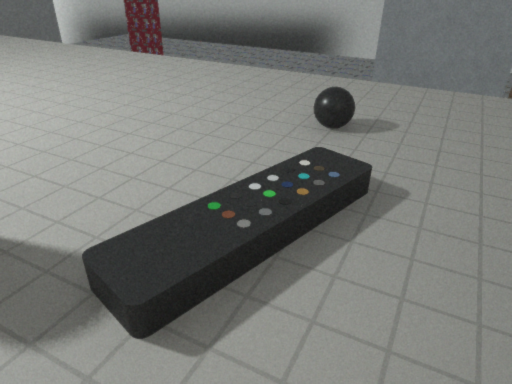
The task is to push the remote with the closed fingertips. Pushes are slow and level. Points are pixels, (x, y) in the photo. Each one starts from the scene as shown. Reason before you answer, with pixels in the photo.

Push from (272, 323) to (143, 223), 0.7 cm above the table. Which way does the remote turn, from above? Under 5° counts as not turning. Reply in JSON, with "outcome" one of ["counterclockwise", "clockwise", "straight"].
Center of mass: (254, 215)
Looking along the push, its line passes 4.9 cm left of the center of mass.
Pushing on the left turns it clockwise.
Answer: {"outcome": "clockwise"}

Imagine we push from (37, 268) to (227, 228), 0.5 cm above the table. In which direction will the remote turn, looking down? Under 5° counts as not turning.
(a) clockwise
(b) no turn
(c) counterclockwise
Center of mass: (254, 215)
The line of the push goes through the center of mass.
The fingertip meets that side 66° from head-on, so it slides along it, and the force ends up right of the center of mass.
That turns it counterclockwise.
Answer: c

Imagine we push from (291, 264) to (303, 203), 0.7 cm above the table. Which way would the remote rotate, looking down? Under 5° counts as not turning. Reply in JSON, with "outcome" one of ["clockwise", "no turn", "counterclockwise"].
Center of mass: (254, 215)
Looking along the push, its line passes 2.6 cm right of the center of mass.
Pushing on the right turns it counterclockwise.
Answer: {"outcome": "counterclockwise"}

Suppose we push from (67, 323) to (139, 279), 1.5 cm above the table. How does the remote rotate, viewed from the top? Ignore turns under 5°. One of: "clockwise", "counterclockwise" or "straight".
Center of mass: (254, 215)
Looking along the push, its line passes 0.1 cm right of the center of mass.
That leaves almost no lever to turn it.
Answer: straight
